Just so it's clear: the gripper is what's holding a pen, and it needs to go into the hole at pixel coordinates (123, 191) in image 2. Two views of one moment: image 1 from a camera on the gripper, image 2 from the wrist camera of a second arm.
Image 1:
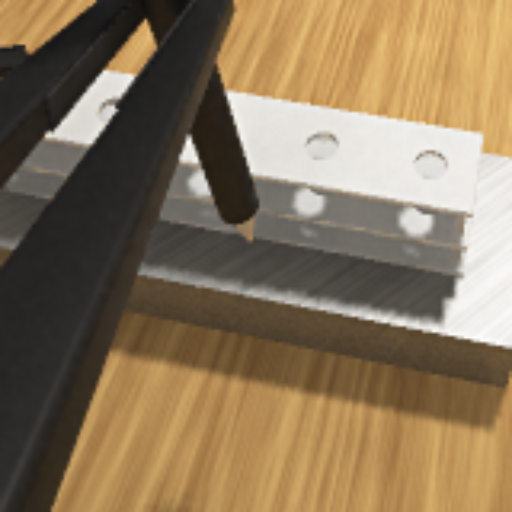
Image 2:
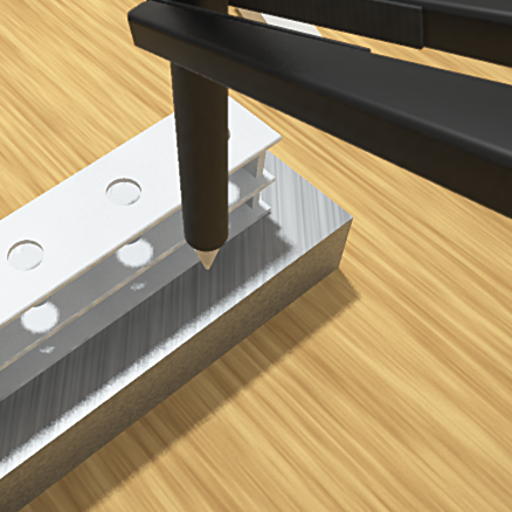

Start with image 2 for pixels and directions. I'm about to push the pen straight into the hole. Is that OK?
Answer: No. Tilt the pen's back end 3.4° to the right and 3.2° further from the camera, pivoting on its leading end. Move the pen 0.0215 m to the left and 0.0359 m further from the camera. Then guide it straight in.
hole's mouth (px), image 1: (322, 146)
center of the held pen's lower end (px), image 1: (250, 240)
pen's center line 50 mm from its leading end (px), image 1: (208, 117)
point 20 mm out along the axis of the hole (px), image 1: (319, 105)
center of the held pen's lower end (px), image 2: (207, 267)
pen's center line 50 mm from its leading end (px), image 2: (202, 136)
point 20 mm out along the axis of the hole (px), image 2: (120, 145)
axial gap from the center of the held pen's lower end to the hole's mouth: 0.0163 m
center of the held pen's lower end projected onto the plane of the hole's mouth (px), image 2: (205, 302)
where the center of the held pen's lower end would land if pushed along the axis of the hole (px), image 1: (256, 271)
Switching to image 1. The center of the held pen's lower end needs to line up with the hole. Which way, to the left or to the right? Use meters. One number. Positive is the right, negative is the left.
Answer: 0.0227
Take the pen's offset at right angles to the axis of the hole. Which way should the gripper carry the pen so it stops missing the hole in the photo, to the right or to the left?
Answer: It should carry it to the right.
